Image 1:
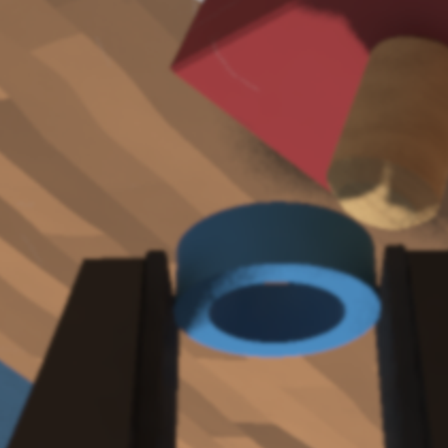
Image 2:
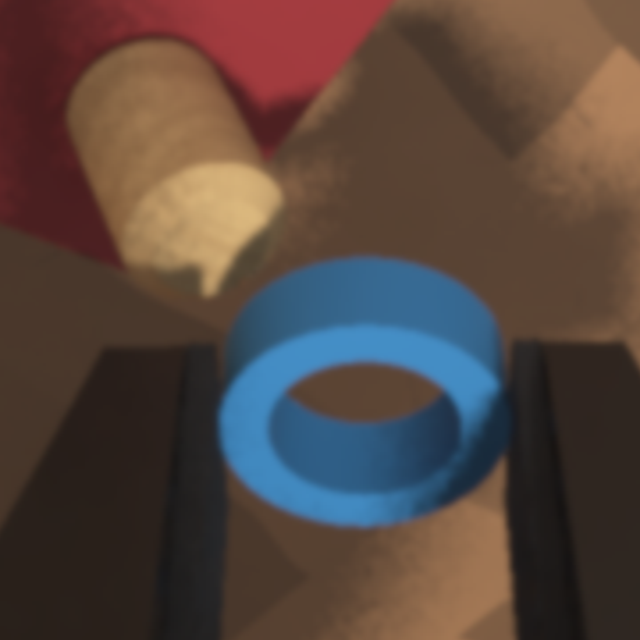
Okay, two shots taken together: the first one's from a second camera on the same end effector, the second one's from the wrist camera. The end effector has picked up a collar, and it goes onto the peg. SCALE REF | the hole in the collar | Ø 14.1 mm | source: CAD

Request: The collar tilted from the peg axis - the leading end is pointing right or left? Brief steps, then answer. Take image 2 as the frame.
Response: Leading end at (364, 358)
10 mm back along its center line: (365, 459)
If it were straight, that would be at (413, 450)
The difference has a component of 47.1 px left
At about 14.12 px/mm, that's 47.1 / 14.12 = 3.3 mm
Its back end leans asin(3.3 / 10) = 19° that way, so its leading end points right
=> right

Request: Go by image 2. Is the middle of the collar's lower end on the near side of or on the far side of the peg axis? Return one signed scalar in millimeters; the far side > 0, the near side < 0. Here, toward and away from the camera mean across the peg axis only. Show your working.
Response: Image 2: leading end at (364, 358), peg at (212, 248)
Image 1: leading end at (275, 251), peg at (377, 206)
Let g be the gap along the axis, d the offset away from image 2's camera, and s the offset to the right in image 2
s ≈ 6.4 mm
In image 2 it looks 12.3 mm out along the axis: 0.68 g + 0.73 d - 0.02 s = 12.3
In image 1 it looks 8.0 mm out along the axis: 0.87 g - 0.45 d + 0.2 s = 8.0
Solving: g = 11.2 mm, d = 6.6 mm
=> 6.6
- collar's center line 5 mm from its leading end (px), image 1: (276, 294)
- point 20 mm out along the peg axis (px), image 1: (323, 366)
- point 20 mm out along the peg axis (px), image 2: (297, 425)
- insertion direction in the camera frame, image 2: [-0.34, -0.56, 0.76]
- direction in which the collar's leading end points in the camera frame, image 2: [0.00, -0.62, 0.79]
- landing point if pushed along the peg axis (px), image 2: (314, 266)
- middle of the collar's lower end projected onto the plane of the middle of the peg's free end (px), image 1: (308, 165)
